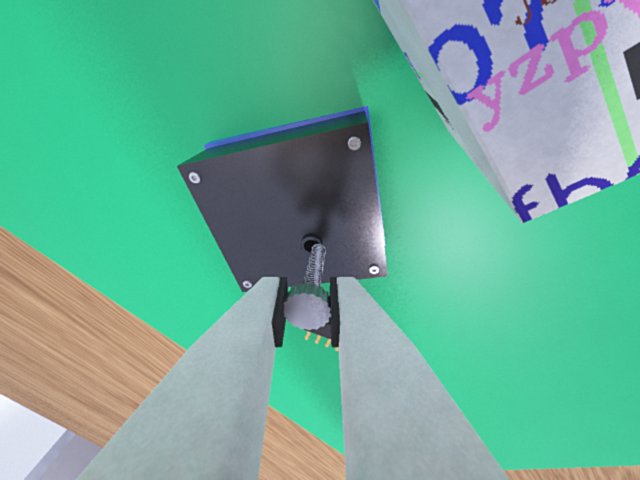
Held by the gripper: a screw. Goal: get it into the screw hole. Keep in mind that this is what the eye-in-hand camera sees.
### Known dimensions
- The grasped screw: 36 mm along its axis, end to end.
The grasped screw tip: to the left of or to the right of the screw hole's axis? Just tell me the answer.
right

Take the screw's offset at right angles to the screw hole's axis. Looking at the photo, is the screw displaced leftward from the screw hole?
No

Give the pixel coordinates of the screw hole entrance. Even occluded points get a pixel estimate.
(311, 246)

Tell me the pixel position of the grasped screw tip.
(318, 249)

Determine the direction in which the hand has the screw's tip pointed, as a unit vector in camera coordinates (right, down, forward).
[0.09, -0.47, 0.88]

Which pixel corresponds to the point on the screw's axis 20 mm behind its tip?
(313, 279)

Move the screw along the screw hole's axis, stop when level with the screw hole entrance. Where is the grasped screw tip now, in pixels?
(319, 246)

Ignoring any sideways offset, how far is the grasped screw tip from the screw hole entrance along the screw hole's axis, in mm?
2 mm

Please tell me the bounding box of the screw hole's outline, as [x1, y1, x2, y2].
[303, 239, 318, 252]

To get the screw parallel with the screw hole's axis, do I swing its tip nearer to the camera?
yes

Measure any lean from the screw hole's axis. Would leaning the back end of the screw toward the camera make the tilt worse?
Yes

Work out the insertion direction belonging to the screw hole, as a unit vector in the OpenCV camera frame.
[0.10, -0.54, 0.83]

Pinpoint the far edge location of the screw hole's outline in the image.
(309, 252)

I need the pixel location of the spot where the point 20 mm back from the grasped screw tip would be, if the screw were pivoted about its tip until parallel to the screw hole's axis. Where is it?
(312, 283)
